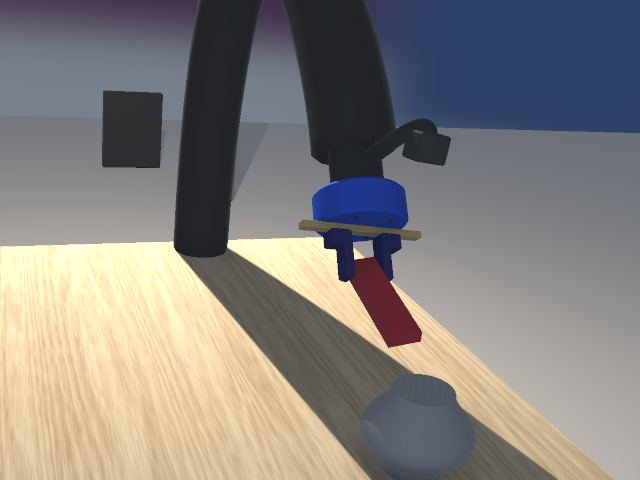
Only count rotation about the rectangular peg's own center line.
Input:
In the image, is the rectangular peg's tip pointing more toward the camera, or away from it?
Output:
toward
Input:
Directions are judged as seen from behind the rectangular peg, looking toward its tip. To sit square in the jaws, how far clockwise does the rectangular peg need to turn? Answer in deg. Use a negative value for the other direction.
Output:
-15
